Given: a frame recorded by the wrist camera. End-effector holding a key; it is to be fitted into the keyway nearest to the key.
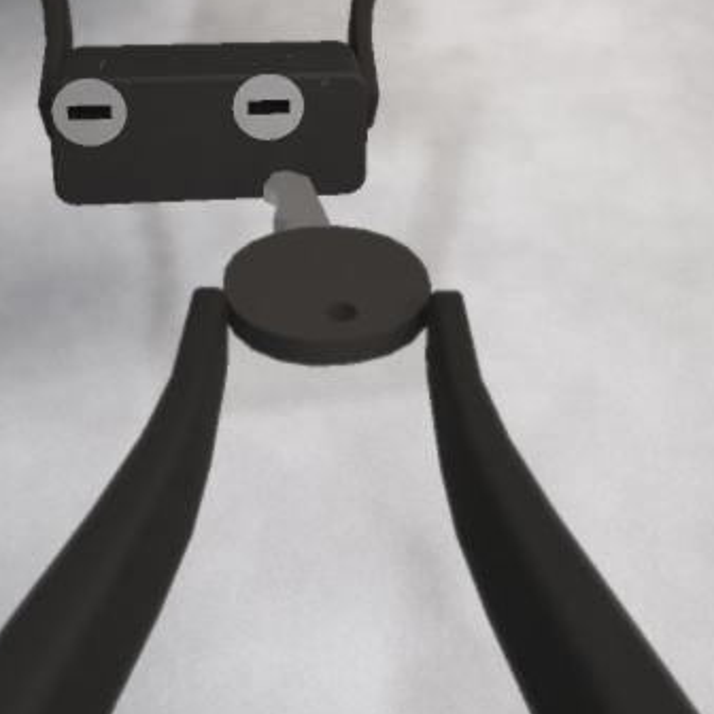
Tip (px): (281, 178)
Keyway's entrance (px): (268, 107)
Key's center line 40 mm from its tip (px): (337, 314)
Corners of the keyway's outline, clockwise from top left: (247, 100), (289, 99), (289, 113), (247, 114)
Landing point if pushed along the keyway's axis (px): (272, 111)
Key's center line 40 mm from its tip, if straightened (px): (300, 317)
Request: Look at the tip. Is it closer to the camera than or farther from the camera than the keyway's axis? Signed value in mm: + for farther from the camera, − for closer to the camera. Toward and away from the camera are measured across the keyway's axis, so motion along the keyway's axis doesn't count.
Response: 1.1
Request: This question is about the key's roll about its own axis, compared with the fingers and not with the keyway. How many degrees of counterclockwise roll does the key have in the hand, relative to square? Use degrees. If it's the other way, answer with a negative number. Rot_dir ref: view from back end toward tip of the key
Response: 0
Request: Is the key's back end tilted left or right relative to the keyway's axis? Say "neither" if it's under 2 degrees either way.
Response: Right
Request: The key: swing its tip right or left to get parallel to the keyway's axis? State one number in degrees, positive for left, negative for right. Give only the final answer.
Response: -7
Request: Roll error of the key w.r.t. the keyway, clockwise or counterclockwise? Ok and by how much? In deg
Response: 0 degrees
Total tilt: 7 degrees
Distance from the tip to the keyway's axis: 1.3 mm
